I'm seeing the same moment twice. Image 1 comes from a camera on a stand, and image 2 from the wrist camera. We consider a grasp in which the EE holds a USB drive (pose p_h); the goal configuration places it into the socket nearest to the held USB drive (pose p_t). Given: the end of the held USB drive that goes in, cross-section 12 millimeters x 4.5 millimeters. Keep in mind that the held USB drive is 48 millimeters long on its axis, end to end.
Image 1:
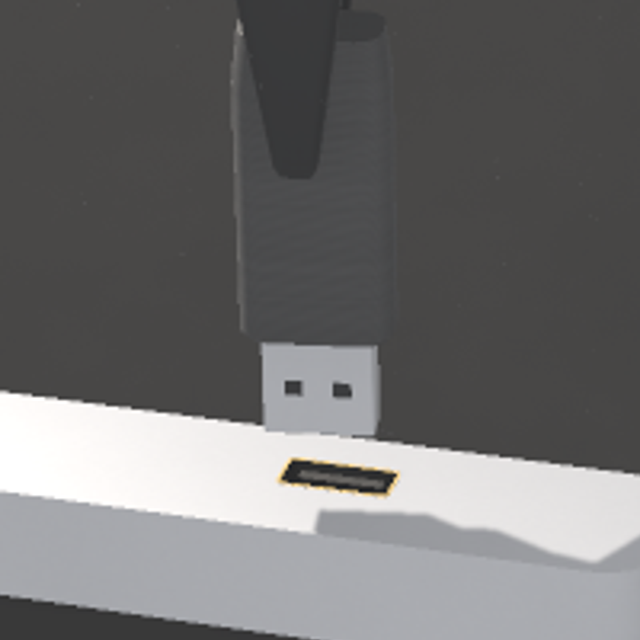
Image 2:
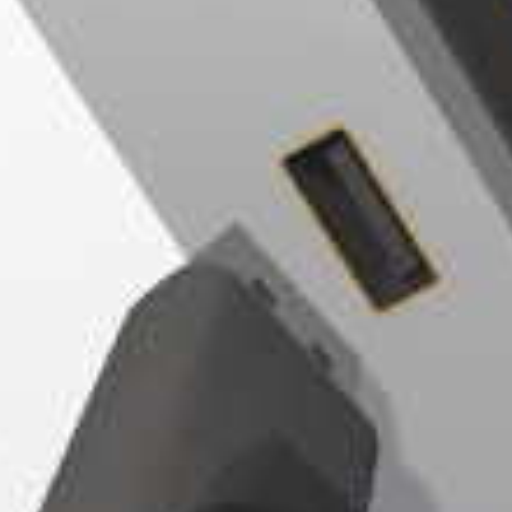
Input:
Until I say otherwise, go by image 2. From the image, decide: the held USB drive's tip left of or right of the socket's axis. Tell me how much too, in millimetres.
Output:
Left, 3.4 mm
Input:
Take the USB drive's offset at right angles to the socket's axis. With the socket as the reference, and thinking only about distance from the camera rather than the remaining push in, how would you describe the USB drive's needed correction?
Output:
Closer to the camera
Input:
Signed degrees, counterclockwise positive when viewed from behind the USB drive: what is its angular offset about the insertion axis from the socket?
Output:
+9
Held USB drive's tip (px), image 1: (322, 424)
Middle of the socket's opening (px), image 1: (338, 477)
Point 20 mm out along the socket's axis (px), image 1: (332, 319)
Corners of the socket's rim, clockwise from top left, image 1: (292, 459), (397, 473), (385, 496), (278, 481)
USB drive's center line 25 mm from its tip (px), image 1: (316, 219)
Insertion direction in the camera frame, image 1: [0.01, 0.92, 0.40]
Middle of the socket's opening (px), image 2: (360, 220)
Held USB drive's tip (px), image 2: (274, 312)
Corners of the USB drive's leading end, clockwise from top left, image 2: (183, 264), (237, 220), (365, 361), (311, 403)
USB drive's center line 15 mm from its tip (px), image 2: (245, 408)
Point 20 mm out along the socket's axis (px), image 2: (328, 333)
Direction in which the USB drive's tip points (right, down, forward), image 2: [0.00, -0.43, 0.90]
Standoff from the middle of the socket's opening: 9.9 mm
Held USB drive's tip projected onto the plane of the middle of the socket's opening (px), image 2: (293, 258)
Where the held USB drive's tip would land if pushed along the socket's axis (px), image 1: (324, 502)
